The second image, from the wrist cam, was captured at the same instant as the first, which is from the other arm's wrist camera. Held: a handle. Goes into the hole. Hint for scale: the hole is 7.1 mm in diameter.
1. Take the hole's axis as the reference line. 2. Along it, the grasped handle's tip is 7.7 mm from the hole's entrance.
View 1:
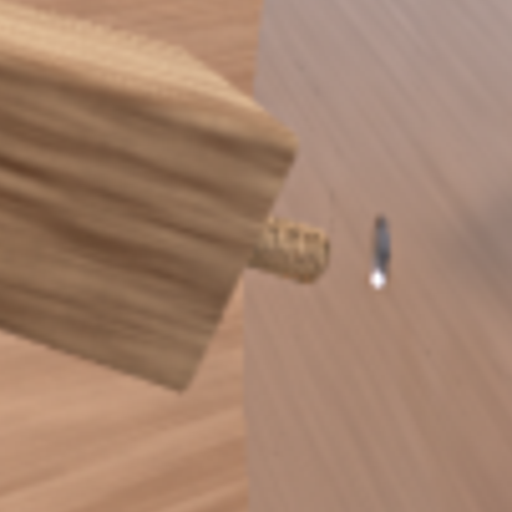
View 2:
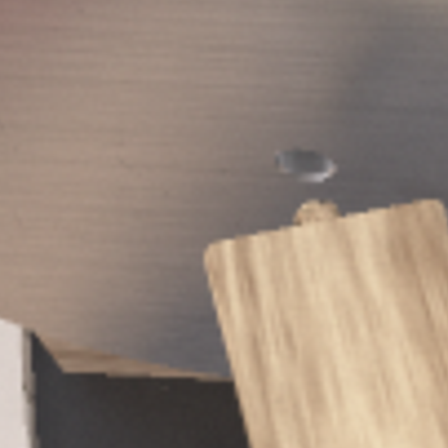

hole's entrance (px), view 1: (380, 249)
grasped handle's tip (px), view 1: (314, 257)
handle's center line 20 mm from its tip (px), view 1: (158, 209)
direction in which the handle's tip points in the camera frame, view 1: [0.76, 0.20, 0.62]
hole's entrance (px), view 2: (304, 164)
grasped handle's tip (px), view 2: (317, 217)
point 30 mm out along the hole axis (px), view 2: (272, 377)
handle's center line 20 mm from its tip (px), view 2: (343, 322)
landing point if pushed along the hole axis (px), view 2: (324, 165)
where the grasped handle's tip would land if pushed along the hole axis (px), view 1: (386, 258)
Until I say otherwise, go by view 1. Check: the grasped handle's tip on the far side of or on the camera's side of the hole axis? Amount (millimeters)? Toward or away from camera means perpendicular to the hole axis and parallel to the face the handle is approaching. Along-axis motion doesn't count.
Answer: 2 mm to the camera's side
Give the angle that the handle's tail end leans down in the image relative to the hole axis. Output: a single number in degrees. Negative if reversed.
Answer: -13
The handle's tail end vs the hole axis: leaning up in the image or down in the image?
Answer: up
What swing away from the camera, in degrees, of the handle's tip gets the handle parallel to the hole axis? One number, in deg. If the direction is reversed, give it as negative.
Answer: -25
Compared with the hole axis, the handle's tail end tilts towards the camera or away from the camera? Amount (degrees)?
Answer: 25° towards
